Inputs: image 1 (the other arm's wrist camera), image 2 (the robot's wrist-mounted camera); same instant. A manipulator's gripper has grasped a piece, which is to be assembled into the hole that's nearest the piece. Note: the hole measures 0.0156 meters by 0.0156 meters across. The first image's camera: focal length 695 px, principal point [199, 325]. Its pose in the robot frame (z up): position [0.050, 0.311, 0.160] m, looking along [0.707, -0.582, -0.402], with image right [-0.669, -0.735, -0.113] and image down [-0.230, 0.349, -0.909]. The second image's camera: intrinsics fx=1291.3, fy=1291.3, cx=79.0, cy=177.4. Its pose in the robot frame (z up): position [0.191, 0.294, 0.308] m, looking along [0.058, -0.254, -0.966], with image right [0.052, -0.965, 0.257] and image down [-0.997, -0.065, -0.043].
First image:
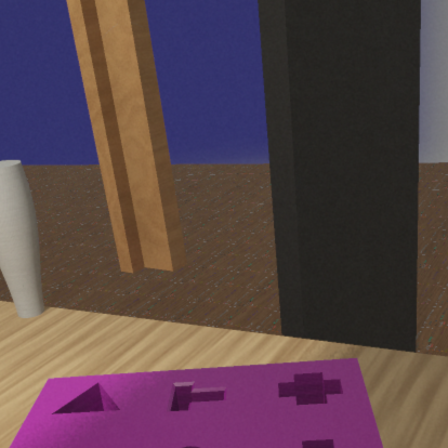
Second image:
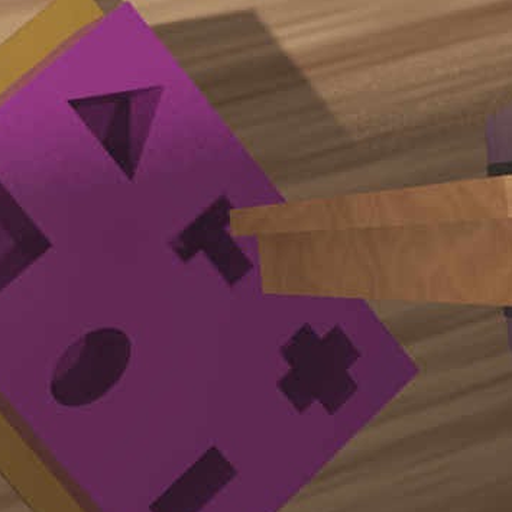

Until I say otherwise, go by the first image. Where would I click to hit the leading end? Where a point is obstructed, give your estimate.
[159, 264]

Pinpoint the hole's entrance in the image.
[198, 395]

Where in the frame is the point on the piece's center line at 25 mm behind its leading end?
[143, 172]

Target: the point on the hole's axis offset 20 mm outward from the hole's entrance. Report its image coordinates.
[190, 335]

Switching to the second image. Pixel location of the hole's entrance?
[221, 247]

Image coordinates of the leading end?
[274, 248]

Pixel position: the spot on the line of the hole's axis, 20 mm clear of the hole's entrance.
[259, 248]

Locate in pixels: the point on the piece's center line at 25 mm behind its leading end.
[336, 246]

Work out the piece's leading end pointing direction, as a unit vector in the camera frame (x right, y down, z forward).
[-0.24, 0.07, 0.97]

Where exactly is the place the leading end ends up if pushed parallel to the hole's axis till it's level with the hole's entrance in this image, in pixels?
[187, 246]

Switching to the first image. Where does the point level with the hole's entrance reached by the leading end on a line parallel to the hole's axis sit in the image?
[179, 405]

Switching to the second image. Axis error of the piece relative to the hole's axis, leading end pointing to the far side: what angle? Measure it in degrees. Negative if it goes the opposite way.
1

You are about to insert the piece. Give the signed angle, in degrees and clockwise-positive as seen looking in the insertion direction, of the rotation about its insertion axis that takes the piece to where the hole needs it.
-35°

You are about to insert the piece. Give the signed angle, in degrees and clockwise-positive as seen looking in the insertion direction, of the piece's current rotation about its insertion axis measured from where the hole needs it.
+35°

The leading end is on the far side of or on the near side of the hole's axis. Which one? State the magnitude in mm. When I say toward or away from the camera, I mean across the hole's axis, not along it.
7.4 mm to the near side

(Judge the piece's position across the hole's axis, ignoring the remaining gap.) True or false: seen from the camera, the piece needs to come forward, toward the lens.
False

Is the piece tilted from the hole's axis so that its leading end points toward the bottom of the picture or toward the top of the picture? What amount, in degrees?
1° down

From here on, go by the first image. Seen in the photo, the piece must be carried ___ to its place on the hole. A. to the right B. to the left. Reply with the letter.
A

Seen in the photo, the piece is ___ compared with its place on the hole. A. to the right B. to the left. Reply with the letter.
B
